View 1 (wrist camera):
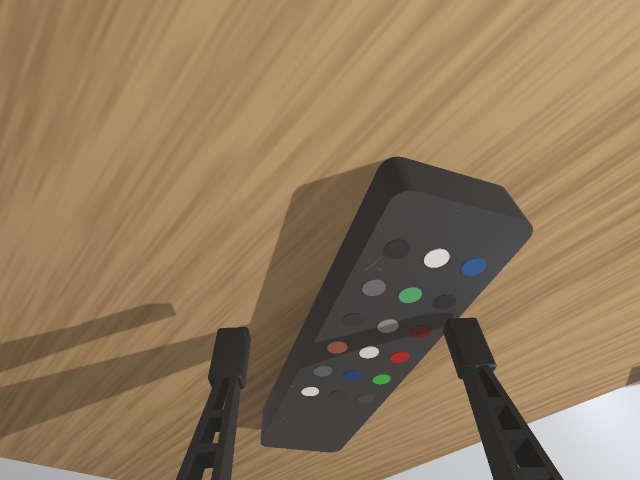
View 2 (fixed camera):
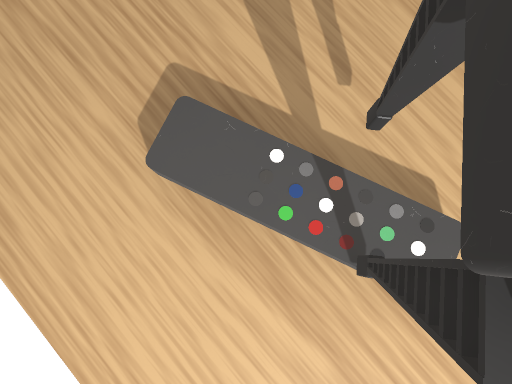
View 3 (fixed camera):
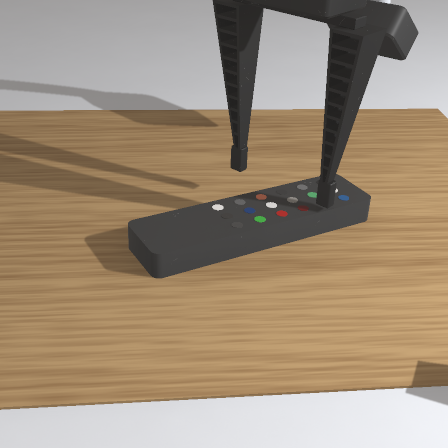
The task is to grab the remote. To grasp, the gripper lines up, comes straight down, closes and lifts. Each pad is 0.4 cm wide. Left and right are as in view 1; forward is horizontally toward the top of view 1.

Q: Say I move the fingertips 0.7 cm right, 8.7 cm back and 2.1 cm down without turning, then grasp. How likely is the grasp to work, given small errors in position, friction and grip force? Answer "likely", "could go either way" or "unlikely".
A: unlikely
